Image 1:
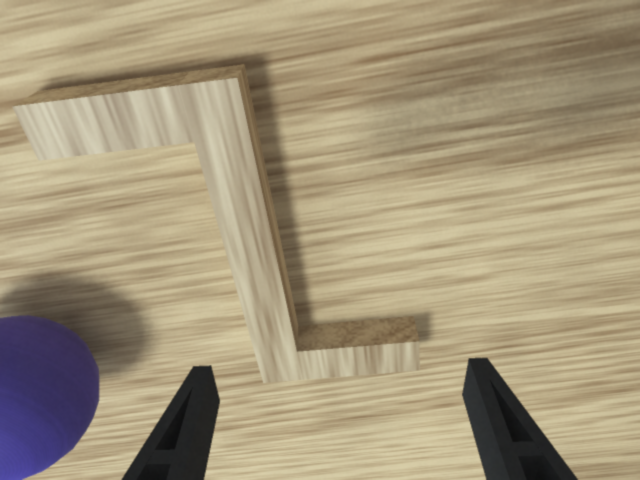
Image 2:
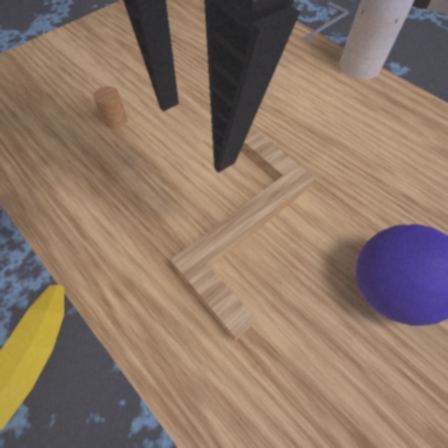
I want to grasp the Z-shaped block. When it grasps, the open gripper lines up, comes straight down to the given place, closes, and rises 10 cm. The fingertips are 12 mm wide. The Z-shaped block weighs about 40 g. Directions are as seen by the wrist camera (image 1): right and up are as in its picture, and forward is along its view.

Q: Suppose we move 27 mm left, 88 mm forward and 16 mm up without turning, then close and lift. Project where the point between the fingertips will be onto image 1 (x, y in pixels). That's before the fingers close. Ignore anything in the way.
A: (264, 277)

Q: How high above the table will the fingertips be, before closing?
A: 7 mm

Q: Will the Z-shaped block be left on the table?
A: No.

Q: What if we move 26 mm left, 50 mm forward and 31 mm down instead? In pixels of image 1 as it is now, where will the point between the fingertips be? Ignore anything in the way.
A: (250, 431)

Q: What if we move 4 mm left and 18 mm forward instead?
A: (320, 360)

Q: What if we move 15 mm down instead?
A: (339, 447)
